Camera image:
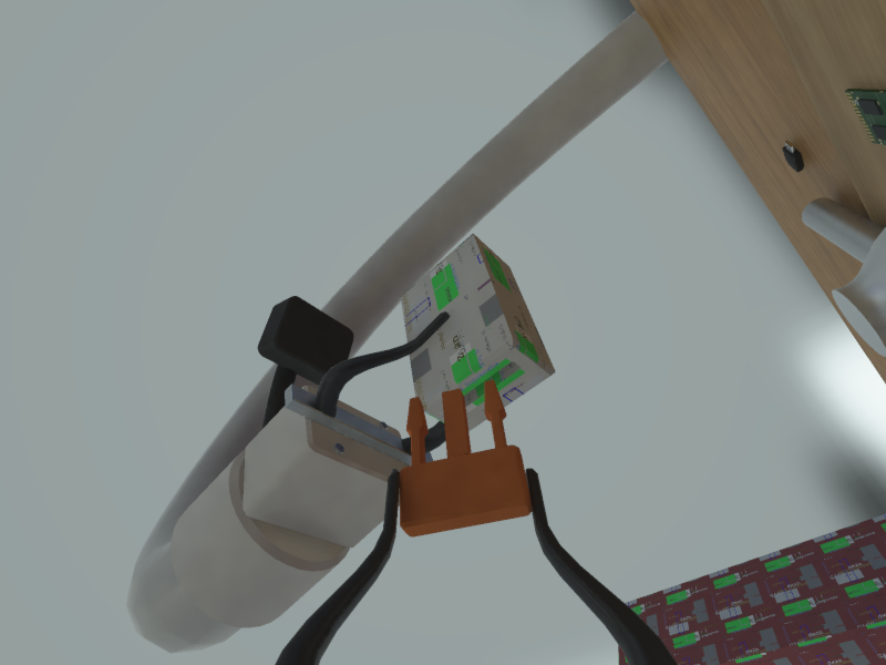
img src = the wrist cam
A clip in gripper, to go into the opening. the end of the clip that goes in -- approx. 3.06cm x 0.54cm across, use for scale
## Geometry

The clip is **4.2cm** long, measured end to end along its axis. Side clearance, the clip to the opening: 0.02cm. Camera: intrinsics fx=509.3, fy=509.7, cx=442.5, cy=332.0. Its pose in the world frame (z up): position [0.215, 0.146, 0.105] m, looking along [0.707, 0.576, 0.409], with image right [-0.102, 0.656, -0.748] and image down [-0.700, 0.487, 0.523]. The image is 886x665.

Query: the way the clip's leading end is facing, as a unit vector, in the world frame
[1.00, 0.02, -0.03]

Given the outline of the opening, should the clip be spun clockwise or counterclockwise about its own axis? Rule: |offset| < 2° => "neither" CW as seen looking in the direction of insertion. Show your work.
Across its leading end, its midline runs from (411, 403) to (495, 384)
Matched to the opening, that would run from (422, 413) to (486, 373)
So it's rolled about 27° clockwise
Answer: counterclockwise

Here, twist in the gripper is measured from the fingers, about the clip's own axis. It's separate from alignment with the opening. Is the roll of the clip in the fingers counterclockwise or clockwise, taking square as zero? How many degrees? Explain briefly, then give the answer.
Across its leading end, its midline runs from (411, 403) to (495, 384)
Square in the fingers, that would run from (409, 397) to (496, 391)
So it's rolled about 14° counterclockwise
Answer: counterclockwise, 14°

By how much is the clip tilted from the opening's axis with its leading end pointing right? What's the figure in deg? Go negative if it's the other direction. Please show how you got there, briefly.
Leading end at (453, 394)
30 mm back along its center line: (462, 480)
If it were straight, that would be at (471, 476)
The difference has a component of 10.1 px left
At about 3.63 px/mm, that's 10.1 / 3.63 = 2.8 mm
Its tail end leans asin(2.8 / 30) = 5° that way, so its leading end points right
Answer: 5

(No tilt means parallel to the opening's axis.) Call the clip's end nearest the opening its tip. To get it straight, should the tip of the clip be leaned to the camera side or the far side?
Lean it 2° to the far side.

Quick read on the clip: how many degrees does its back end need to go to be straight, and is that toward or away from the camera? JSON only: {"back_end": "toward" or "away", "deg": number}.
{"back_end": "toward", "deg": 2}

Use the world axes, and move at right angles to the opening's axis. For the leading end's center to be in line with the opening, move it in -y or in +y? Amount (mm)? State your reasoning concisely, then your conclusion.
Move right ≈ 11.7 mm, along [0.06, 0.50, -0.87]
Move away from the camera ≈ 27.4 mm, along [-0.03, 0.87, 0.50]
y: 11.7 × 0.5 + 27.4 × 0.87 = 29.7 mm
Answer: +y, 29.7 mm

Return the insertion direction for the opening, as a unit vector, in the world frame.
[1.00, 0.00, 0.07]

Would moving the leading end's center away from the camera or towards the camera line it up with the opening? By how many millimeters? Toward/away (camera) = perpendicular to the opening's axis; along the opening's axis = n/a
away, 27.4 mm

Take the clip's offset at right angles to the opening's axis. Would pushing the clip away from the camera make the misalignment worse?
No

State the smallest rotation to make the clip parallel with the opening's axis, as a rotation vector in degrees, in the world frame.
[0, -5, -1]

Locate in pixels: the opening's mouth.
(485, 386)

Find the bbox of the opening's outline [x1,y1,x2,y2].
[451, 360, 521, 410]

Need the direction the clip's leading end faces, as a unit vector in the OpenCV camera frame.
[-0.07, -0.70, 0.71]

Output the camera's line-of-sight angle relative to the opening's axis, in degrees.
50°

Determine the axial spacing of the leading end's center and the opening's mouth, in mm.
22.8 mm

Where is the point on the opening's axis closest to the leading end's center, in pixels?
(499, 434)
